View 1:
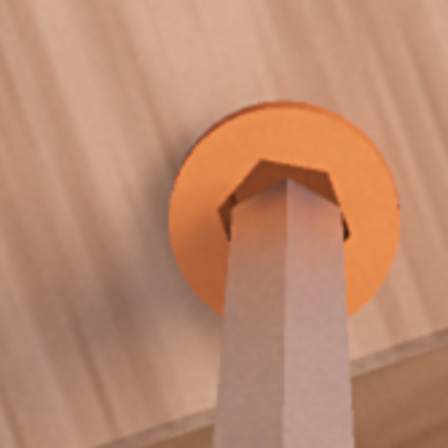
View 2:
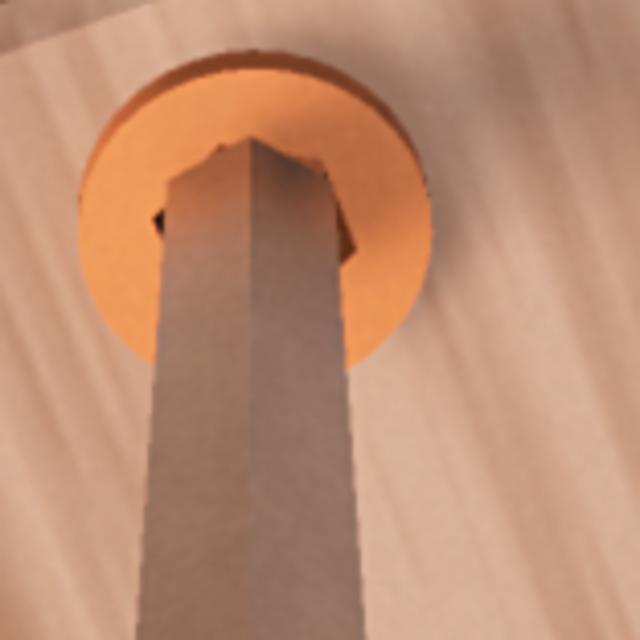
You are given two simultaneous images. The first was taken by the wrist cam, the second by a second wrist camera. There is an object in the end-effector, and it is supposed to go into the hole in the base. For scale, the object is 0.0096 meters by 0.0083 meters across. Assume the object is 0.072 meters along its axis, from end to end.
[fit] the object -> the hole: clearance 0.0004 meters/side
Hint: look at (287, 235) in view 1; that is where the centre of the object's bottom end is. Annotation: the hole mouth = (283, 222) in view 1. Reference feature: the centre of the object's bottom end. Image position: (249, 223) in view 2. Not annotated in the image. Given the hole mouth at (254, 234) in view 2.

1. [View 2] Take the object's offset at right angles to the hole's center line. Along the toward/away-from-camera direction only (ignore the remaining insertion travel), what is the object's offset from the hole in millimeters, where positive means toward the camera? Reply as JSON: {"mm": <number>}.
{"mm": 1}

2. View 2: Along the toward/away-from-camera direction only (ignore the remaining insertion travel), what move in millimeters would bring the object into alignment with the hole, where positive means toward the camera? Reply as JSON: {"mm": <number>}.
{"mm": -1}

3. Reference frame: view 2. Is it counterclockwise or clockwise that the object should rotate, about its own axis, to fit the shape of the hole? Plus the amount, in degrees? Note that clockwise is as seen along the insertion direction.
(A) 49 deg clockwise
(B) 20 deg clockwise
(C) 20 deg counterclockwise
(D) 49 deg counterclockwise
C

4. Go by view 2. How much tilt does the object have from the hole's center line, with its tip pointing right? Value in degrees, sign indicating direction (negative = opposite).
1

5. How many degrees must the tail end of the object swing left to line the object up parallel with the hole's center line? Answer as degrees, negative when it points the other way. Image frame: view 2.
-1

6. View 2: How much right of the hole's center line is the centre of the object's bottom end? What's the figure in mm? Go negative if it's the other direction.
0

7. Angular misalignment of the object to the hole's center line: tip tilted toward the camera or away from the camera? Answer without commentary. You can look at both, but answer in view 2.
Away
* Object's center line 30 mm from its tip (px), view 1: (284, 410)
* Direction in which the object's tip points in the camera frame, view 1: [0.03, -0.14, 0.99]
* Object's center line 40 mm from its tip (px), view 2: (250, 600)
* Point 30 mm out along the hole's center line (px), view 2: (277, 555)
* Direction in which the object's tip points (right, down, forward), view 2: [0.02, -0.16, 0.99]
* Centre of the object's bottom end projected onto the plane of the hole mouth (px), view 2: (249, 218)
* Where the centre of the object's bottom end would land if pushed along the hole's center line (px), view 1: (287, 233)
